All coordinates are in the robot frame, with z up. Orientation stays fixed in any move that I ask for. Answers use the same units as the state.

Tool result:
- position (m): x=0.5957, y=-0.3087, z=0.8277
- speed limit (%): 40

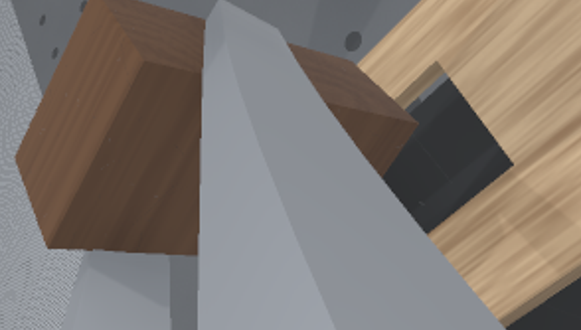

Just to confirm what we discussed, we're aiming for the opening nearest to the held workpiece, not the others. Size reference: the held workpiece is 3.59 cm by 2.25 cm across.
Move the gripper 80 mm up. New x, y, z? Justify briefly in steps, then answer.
Now at x=0.5957, y=-0.3087, z=0.8277
Move by x=0.0000, y=0.0000, z=0.0800
x: 0.5957 + 0.0000 = 0.5957
y: -0.3087 + 0.0000 = -0.3087
z: 0.8277 + 0.0800 = 0.9077
Answer: x=0.5957, y=-0.3087, z=0.9077

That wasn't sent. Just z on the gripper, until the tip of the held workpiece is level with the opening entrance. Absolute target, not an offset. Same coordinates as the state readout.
x=0.5957, y=-0.3087, z=0.8103
